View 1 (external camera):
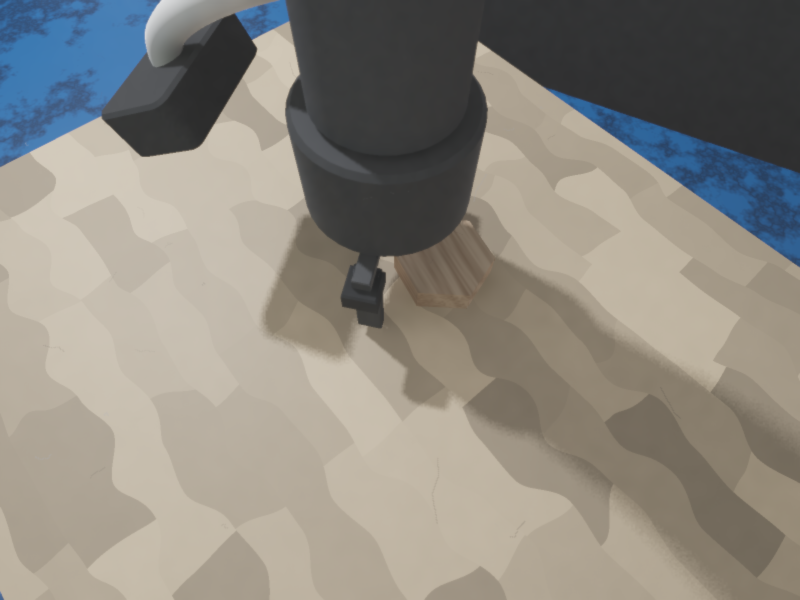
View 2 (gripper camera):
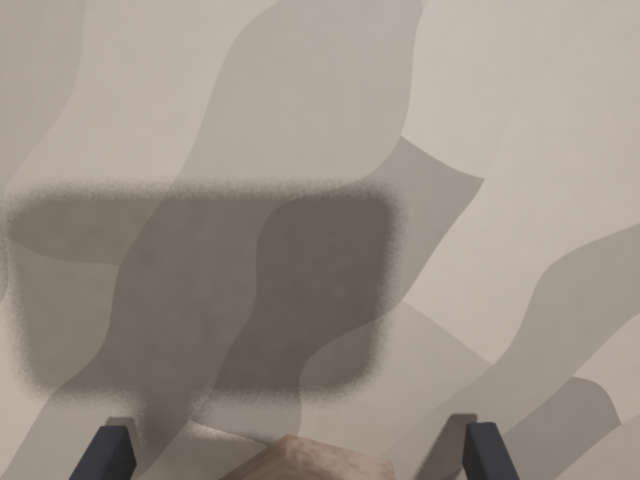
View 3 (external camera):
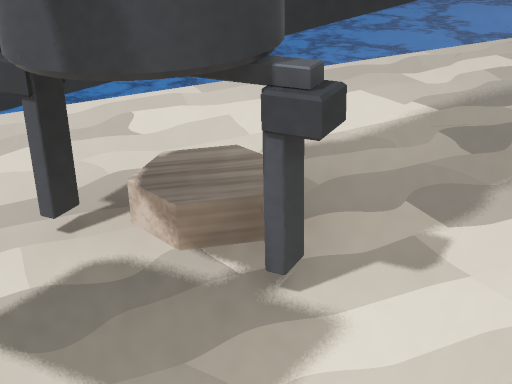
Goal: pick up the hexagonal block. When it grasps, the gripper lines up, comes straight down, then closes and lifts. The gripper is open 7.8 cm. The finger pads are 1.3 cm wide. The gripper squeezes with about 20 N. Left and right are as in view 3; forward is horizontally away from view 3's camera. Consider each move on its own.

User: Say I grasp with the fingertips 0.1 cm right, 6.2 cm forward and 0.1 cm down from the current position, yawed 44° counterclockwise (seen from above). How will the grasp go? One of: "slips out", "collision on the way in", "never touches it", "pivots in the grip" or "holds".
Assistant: never touches it

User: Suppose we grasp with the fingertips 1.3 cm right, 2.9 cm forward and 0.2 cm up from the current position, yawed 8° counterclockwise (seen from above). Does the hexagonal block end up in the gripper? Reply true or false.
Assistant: true

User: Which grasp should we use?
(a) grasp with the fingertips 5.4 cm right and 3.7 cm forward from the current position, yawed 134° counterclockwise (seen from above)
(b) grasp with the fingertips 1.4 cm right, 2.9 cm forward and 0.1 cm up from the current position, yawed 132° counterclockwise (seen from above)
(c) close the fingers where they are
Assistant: (b)

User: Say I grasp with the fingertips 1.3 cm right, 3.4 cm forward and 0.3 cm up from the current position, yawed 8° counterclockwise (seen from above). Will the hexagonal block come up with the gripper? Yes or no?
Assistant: Yes

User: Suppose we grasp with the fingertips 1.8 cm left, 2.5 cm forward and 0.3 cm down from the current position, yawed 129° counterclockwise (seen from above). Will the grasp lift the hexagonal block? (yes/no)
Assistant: no

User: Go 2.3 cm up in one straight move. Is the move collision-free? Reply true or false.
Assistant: true
